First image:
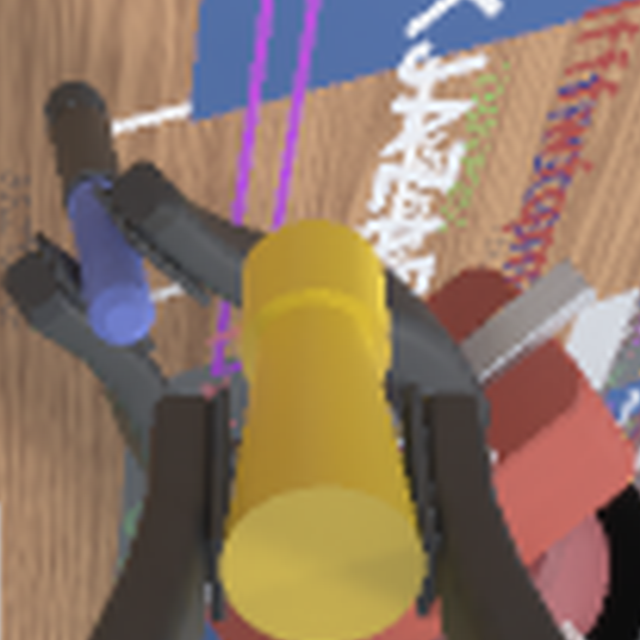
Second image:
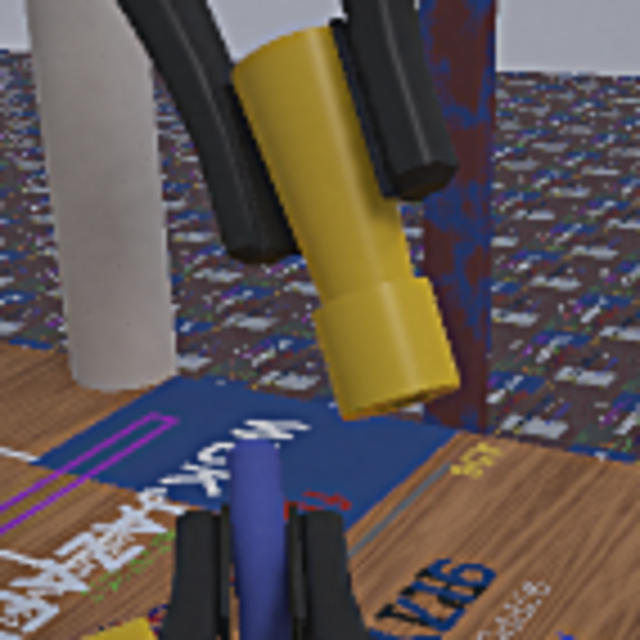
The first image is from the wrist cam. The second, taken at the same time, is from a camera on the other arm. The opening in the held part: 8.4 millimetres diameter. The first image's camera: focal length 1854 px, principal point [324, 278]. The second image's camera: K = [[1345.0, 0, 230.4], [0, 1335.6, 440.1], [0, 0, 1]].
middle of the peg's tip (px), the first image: [124, 320]
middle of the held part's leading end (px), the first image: [312, 280]
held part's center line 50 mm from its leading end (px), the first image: [322, 559]
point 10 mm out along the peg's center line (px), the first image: [133, 360]
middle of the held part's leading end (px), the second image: [401, 403]
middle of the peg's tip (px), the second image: [251, 439]
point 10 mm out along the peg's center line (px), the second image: [247, 371]
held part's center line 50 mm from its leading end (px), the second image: [300, 67]
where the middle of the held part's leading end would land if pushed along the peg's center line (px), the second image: [403, 423]
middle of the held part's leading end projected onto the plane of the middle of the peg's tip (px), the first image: [308, 270]
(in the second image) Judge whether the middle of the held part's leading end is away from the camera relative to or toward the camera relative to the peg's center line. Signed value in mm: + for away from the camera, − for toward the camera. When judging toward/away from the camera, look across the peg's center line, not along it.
-8
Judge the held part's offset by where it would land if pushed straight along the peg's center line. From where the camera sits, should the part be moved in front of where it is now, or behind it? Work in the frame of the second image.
behind
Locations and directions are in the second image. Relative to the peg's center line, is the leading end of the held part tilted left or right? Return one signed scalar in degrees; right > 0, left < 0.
12
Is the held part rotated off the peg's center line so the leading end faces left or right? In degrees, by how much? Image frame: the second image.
right, 12°
